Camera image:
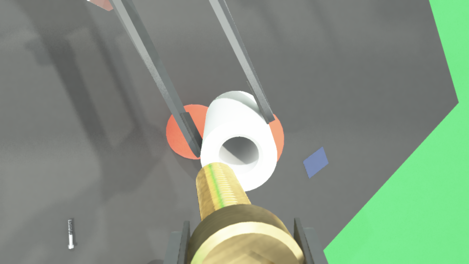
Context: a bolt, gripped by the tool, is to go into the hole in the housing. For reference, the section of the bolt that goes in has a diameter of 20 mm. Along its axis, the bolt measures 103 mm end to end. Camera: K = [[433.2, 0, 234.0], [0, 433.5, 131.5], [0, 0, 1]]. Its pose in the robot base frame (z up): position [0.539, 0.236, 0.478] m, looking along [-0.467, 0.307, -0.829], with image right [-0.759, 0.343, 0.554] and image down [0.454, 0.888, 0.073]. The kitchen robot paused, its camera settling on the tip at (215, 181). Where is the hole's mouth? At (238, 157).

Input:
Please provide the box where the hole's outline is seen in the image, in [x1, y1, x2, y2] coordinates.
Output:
[218, 137, 259, 175]
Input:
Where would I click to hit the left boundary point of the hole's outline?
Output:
(218, 157)
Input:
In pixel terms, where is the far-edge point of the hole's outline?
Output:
(239, 176)
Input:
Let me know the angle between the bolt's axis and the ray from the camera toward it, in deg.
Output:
15°
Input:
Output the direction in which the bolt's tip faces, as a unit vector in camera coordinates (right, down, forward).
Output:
[-0.12, -0.14, 0.98]
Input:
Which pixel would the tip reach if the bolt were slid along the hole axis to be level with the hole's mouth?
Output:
(216, 172)
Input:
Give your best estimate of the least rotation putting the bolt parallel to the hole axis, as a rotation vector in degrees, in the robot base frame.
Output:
[-7, 9, 5]
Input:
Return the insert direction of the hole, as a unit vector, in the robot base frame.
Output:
[-0.57, 0.00, -0.82]
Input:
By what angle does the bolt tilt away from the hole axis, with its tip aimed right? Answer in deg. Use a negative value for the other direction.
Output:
-6
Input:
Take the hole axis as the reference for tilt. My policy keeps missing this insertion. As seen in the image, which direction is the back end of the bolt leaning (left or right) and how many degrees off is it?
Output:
Right, 6 degrees
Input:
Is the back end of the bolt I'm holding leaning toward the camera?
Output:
Yes.
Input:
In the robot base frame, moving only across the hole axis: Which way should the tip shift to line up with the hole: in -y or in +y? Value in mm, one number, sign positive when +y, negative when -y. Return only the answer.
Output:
-3.8
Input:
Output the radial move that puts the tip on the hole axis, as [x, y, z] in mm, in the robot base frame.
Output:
[-11.1, -3.8, 7.7]
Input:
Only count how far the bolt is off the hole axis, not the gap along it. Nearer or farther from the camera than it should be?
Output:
farther
